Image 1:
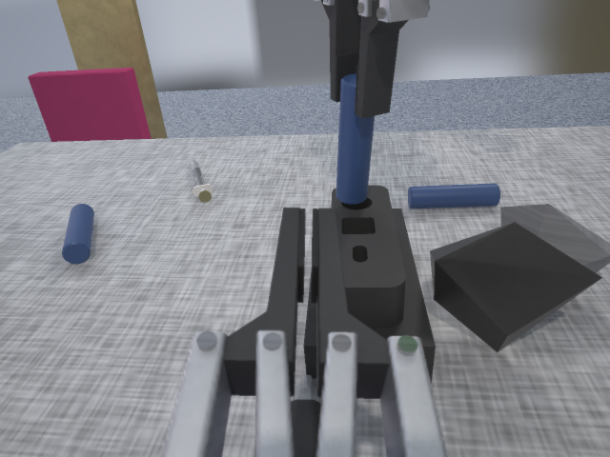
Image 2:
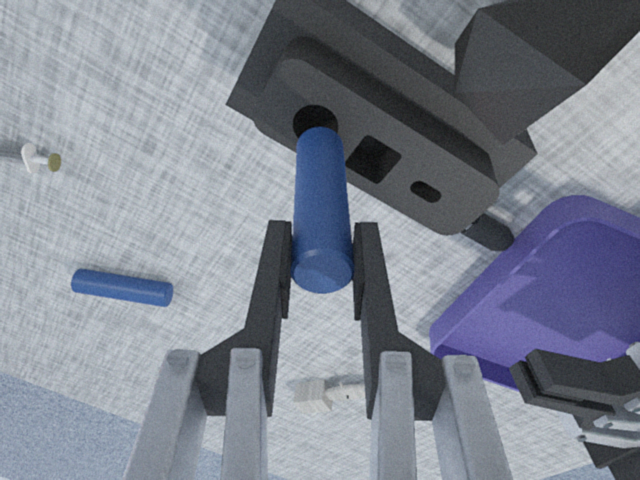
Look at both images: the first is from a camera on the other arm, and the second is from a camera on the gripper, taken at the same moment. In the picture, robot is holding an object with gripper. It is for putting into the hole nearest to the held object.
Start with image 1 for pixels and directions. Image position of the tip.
[351, 196]
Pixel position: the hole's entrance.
[356, 202]
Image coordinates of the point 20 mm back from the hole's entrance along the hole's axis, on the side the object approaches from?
[356, 173]
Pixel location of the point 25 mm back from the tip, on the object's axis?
[353, 161]
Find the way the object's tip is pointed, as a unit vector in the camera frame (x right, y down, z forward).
[0.00, 0.80, 0.60]
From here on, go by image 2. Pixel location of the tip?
[319, 146]
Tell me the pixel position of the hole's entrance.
[315, 126]
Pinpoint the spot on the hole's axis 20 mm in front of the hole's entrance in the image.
[308, 151]
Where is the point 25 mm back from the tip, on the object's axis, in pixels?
[320, 181]
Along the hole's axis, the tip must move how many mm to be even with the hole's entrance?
6.8 mm
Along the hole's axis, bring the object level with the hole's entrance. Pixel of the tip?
[321, 138]
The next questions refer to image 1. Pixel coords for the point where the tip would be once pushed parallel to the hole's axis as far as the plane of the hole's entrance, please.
[351, 206]
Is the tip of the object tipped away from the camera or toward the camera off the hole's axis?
Away
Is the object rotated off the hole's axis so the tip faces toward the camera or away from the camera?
Away
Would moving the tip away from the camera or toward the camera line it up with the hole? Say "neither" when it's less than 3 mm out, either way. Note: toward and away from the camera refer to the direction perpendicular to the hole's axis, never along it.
Away
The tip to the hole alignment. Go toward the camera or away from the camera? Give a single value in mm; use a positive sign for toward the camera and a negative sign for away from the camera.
-5.3
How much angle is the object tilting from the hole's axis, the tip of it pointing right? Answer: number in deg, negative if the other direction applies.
-4.2
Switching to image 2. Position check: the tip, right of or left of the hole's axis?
Right
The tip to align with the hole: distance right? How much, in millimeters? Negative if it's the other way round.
-3.9
